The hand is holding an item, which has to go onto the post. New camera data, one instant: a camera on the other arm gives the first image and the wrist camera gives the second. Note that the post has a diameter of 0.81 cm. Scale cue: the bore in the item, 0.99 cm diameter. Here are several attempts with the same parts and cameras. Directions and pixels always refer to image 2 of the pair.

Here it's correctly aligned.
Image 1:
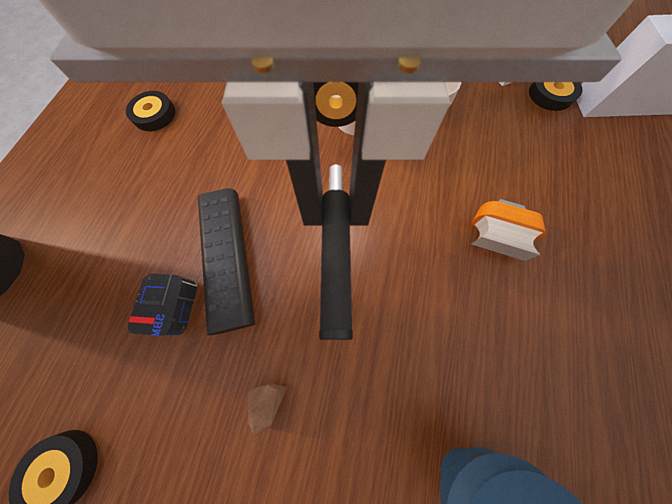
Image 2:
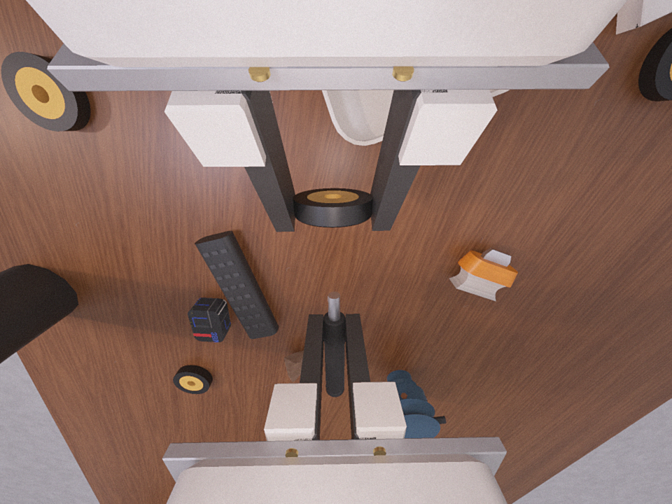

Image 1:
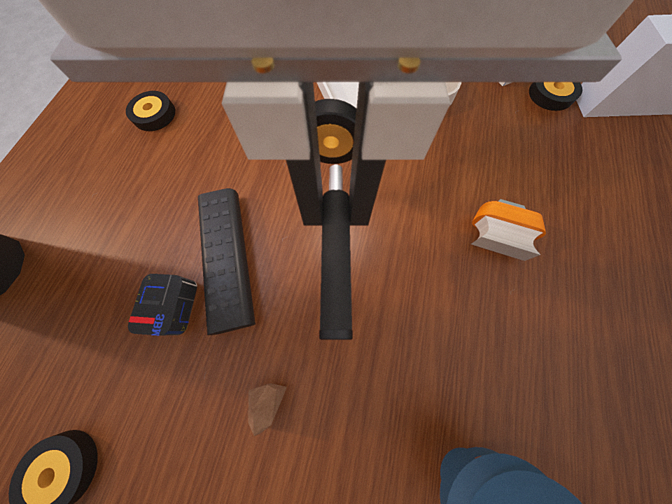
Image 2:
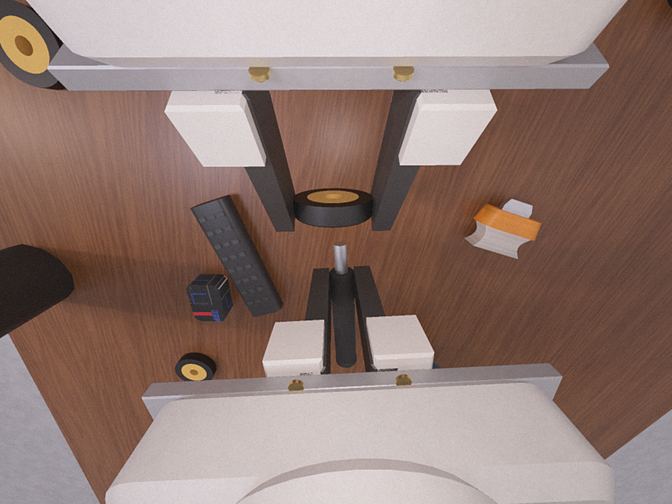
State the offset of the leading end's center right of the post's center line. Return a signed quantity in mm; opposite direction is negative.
-3
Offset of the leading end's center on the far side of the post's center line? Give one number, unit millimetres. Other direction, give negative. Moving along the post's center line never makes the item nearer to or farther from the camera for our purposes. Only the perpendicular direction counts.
-2

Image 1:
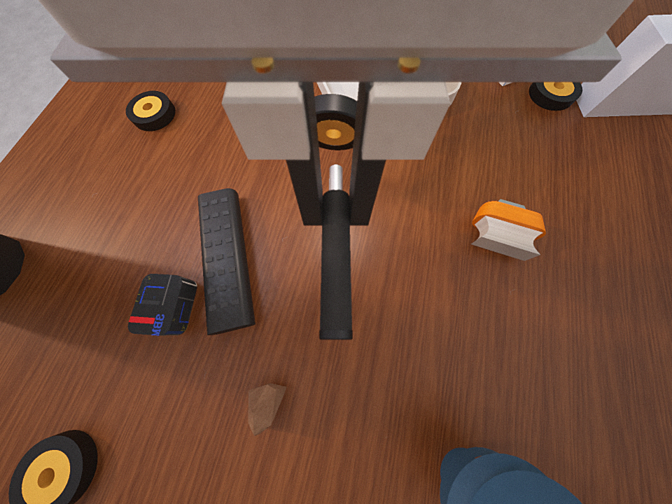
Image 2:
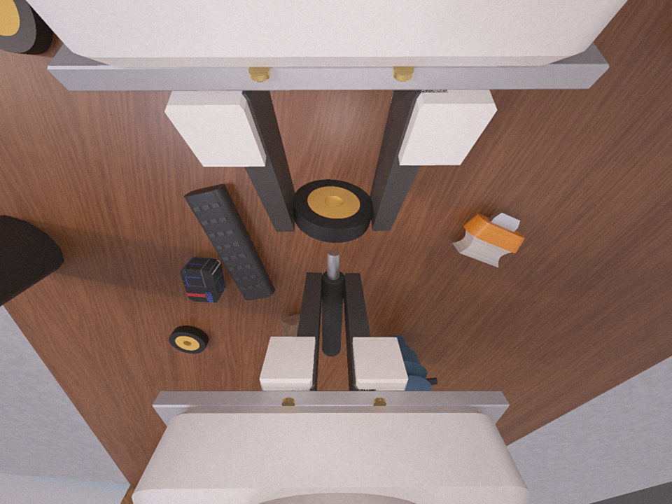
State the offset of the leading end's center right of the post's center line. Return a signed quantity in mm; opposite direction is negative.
-2
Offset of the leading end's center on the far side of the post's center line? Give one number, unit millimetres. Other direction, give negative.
-2

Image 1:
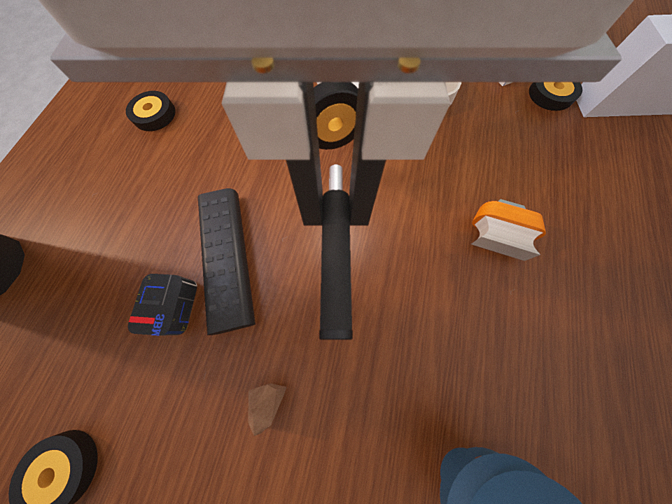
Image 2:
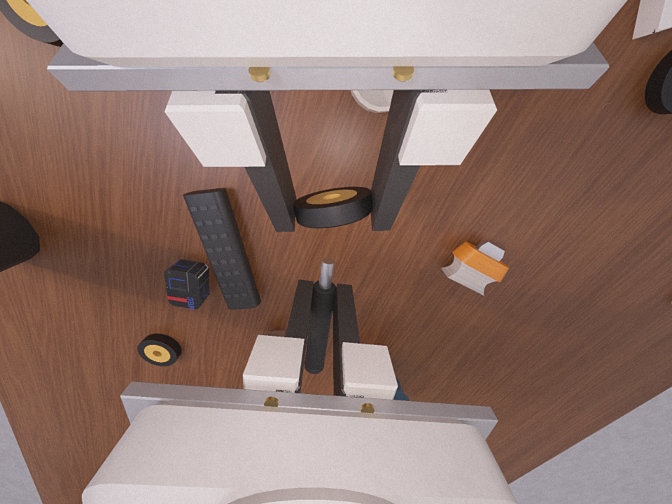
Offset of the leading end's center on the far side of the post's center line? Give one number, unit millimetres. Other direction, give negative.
-3

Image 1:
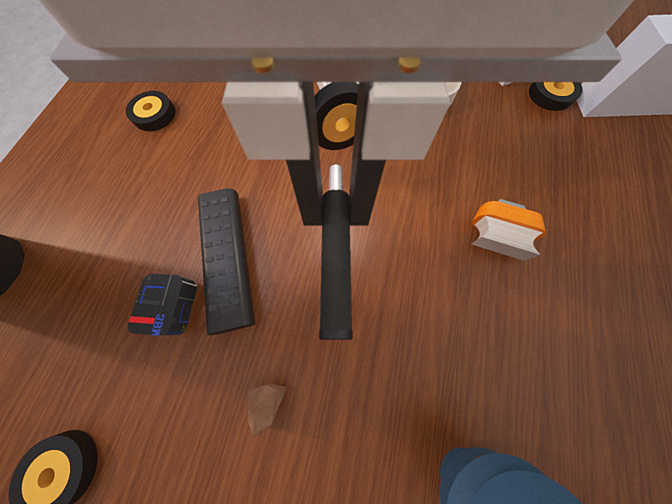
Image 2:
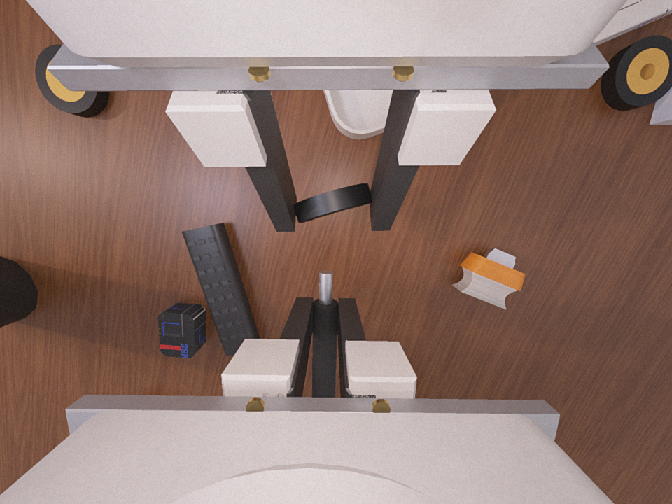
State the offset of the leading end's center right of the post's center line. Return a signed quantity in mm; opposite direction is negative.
4
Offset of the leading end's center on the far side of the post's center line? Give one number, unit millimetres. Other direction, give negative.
-1
